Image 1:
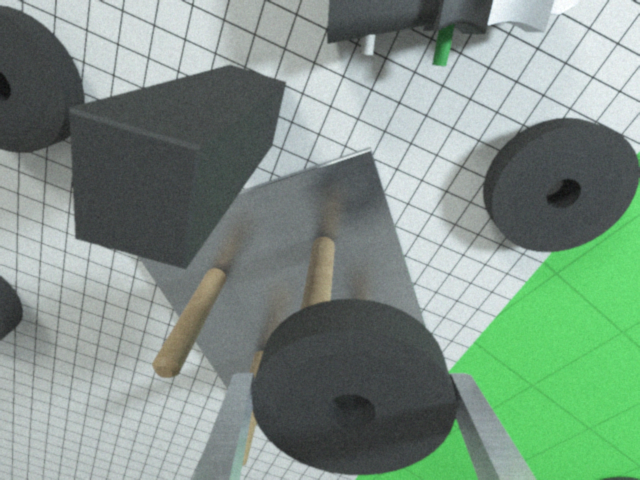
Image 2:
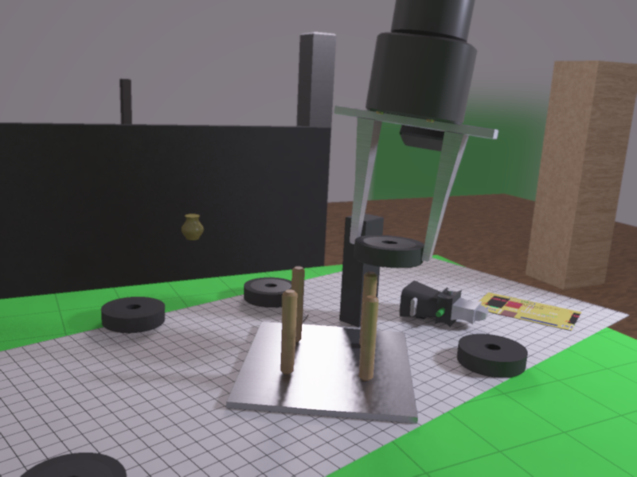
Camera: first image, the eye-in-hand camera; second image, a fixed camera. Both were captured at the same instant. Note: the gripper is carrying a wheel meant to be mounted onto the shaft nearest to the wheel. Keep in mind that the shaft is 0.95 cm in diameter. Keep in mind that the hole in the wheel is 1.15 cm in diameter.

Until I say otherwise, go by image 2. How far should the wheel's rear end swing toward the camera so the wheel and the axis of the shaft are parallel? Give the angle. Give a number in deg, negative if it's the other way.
2

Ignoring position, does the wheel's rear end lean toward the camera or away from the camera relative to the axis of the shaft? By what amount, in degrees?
2° away
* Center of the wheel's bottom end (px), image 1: [351, 372]
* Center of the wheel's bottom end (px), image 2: [388, 259]
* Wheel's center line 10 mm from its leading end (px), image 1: [351, 402]
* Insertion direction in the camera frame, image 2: [-0.05, 0.97, 0.25]
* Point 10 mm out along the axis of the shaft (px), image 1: [307, 364]
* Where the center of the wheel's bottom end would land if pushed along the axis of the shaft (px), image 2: [386, 275]

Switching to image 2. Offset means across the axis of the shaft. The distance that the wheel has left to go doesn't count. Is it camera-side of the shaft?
Yes.

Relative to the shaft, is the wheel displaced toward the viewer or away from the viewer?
Toward the viewer
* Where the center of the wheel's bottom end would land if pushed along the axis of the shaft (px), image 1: [351, 341]
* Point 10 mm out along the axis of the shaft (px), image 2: [371, 259]
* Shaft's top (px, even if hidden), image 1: [311, 338]
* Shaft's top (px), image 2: [370, 272]

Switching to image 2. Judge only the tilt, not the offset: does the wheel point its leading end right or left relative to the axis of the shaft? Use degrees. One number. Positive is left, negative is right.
0

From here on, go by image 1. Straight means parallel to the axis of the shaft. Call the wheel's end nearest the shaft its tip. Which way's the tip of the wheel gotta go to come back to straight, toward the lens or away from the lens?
Toward

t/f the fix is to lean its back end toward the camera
false
